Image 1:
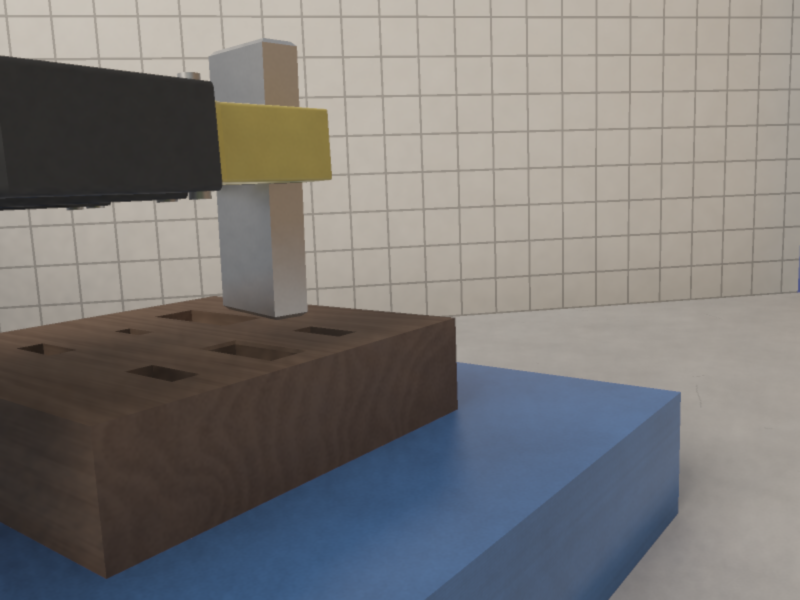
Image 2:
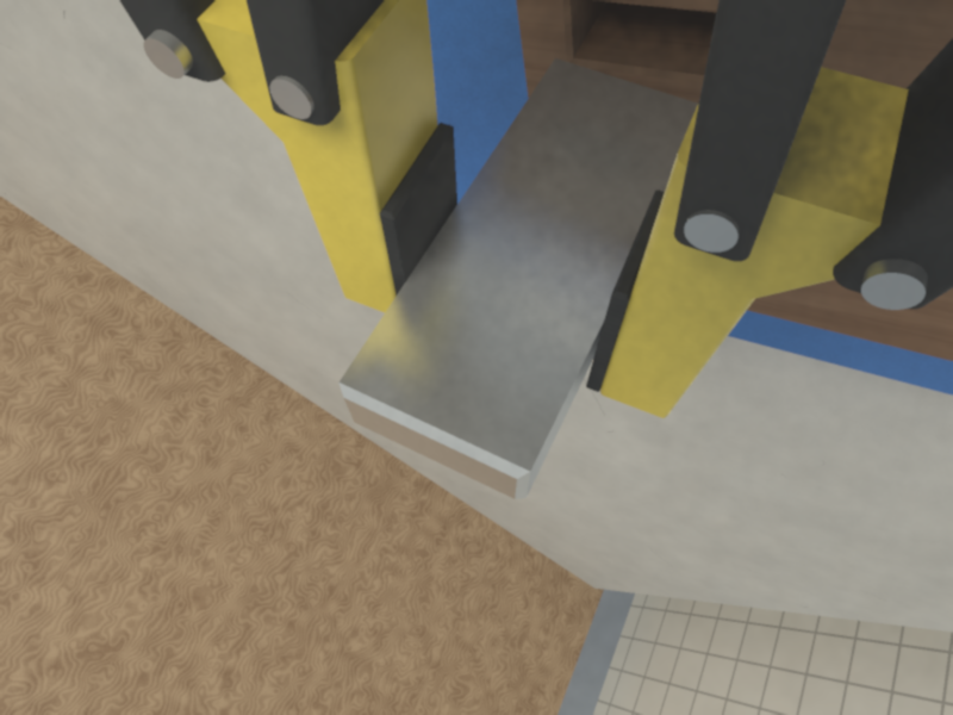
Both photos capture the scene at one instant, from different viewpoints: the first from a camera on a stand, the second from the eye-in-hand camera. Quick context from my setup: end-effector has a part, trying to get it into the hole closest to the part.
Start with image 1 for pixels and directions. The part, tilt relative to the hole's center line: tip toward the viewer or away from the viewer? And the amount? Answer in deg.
1° away
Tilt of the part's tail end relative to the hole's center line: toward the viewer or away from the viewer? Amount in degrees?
1° toward
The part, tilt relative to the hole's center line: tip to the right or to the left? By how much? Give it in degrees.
1° left
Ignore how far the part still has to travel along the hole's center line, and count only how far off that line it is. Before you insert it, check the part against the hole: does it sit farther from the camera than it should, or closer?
Farther
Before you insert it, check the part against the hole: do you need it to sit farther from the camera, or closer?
Closer
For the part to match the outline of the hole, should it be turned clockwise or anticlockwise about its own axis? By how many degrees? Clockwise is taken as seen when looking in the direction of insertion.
10° anticlockwise
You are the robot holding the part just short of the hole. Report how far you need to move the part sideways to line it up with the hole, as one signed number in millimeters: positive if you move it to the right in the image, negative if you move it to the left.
-4.0 mm
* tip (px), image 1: x=264, y=312
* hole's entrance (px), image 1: x=252, y=349
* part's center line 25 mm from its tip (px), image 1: x=259, y=222
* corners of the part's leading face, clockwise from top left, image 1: x=229, y=309, x=253, y=305, x=301, y=315, x=276, y=320
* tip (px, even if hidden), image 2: x=626, y=102
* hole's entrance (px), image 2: x=645, y=41
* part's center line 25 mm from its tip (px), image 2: x=569, y=203
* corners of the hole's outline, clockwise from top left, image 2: x=567, y=1, x=733, y=17, x=723, y=81, x=571, y=61
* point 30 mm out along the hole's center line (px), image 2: x=582, y=157
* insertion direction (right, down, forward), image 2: [0.42, -0.80, 0.43]
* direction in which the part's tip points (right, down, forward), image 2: [0.45, -0.79, 0.42]
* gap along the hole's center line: 0.0095 m
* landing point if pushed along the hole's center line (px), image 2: x=644, y=68
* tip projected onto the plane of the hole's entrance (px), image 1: x=266, y=346
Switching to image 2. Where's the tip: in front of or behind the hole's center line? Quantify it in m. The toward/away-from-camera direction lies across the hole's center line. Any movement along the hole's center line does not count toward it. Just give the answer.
0.0049 m behind
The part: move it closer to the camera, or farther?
Closer
